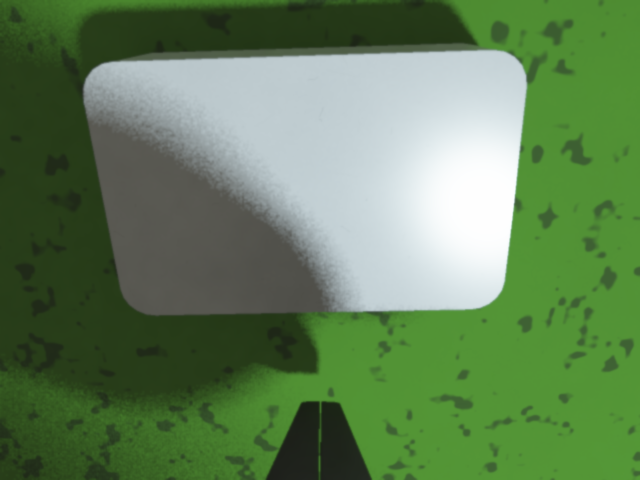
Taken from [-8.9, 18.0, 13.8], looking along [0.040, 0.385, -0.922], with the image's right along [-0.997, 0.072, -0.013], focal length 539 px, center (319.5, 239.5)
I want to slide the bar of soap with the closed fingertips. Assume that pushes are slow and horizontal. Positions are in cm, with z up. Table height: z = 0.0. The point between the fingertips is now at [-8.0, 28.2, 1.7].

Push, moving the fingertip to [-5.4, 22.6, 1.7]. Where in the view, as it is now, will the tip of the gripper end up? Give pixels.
[195, 229]

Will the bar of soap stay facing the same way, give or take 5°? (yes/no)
no
